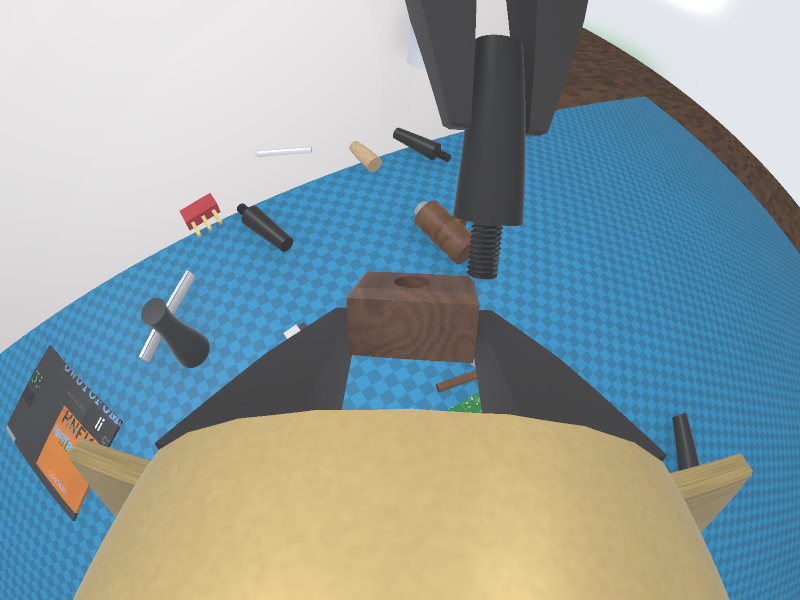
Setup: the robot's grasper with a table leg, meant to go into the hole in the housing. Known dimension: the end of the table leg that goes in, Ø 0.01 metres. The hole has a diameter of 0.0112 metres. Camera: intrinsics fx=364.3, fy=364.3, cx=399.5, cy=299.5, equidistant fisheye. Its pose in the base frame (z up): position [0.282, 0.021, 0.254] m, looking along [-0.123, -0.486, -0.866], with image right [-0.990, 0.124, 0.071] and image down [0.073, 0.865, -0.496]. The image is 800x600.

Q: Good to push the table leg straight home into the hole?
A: No. Tilt the table leg's rear end 2° to the left, pivoting on its leading end. Shift the table leg 20.9 mm to the left and 7.8 mm toward the viewer. Then push it straight in.

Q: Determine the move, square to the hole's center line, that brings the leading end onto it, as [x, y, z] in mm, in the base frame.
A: [22.3, 0.8, 1.6]

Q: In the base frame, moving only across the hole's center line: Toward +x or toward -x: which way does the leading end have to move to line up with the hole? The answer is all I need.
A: +x

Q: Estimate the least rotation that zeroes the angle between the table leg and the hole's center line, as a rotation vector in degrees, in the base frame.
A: [0, 2, 1]
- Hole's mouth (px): (412, 281)
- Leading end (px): (481, 274)
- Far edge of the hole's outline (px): (414, 276)
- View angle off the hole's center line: 72°
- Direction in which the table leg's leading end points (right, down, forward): [-0.05, 0.93, 0.36]
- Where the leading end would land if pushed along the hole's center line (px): (481, 277)
